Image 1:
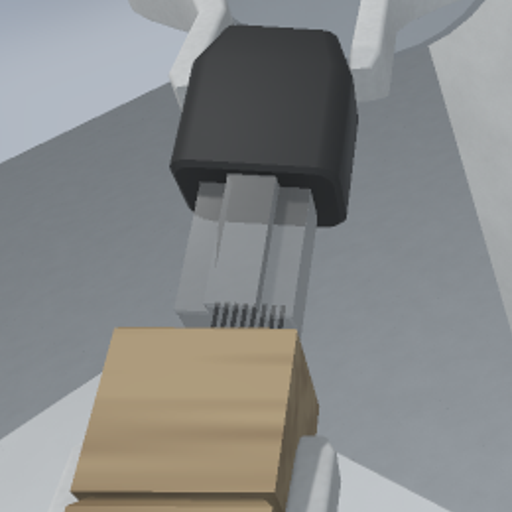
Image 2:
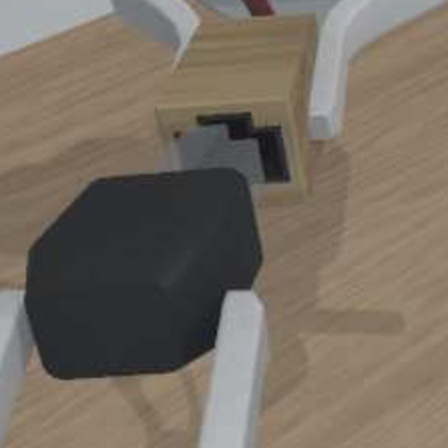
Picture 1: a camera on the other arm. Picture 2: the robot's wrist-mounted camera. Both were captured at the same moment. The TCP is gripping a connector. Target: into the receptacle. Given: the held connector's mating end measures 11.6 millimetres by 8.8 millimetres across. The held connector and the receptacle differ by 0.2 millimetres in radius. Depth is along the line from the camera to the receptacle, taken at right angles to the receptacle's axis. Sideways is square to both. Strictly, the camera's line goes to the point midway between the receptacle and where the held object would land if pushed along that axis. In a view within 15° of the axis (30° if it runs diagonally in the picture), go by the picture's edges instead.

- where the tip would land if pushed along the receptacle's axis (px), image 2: (222, 149)
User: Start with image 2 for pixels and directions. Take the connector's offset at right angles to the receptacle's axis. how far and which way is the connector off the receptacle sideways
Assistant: 2 mm left
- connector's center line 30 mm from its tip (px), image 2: (124, 301)
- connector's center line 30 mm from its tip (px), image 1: (280, 86)
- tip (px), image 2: (216, 166)
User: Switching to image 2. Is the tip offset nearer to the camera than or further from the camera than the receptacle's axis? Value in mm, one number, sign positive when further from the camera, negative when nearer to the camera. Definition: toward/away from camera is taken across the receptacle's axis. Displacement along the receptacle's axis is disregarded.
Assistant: -1
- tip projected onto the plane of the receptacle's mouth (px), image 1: (233, 360)
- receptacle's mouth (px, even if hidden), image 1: (225, 366)
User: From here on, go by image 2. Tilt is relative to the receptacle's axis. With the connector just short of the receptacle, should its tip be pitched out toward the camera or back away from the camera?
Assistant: Out toward the camera
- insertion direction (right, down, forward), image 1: [0.00, 0.81, -0.59]
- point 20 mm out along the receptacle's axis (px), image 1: (254, 209)
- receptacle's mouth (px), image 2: (232, 157)
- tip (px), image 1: (239, 327)
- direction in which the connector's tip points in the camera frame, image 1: [-0.04, 0.89, -0.45]
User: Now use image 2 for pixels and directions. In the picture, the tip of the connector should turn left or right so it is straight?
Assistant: left
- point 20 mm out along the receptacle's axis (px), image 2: (195, 258)
